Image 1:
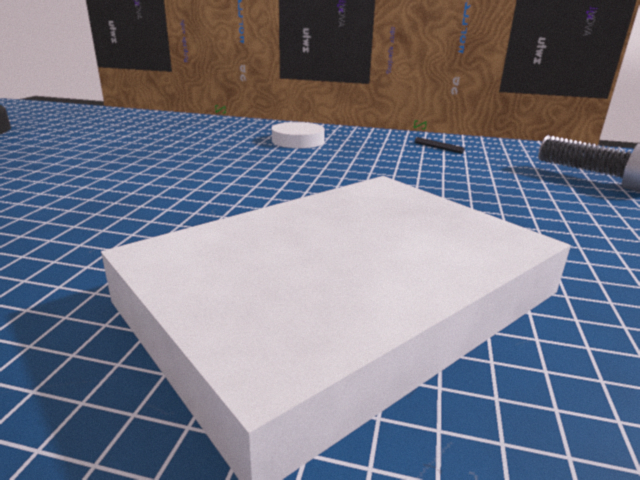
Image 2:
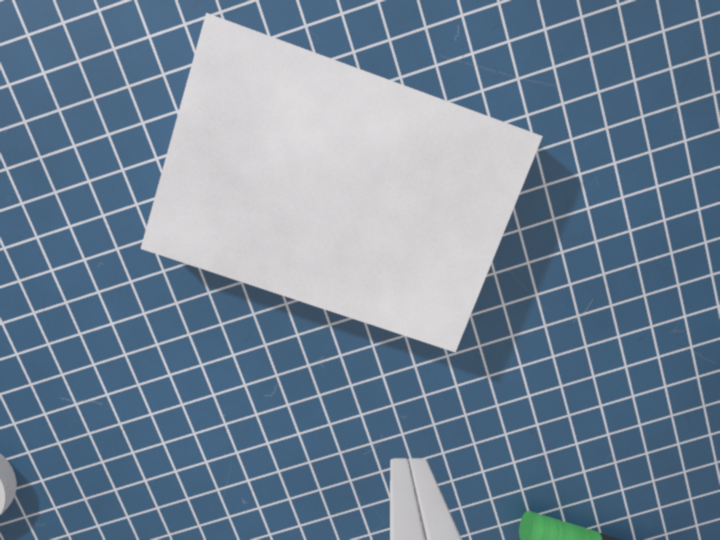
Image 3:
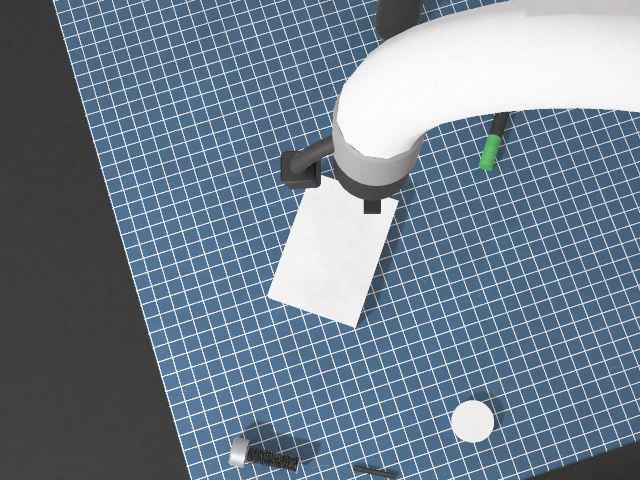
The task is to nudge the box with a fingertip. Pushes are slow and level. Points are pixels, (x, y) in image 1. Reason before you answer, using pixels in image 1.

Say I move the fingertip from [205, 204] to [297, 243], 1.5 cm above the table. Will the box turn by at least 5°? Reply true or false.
Center of mass: [344, 273]
Looking along the push, its line passes 0.1 cm left of the center of mass.
That leaves almost no lever to turn it.
Answer: false
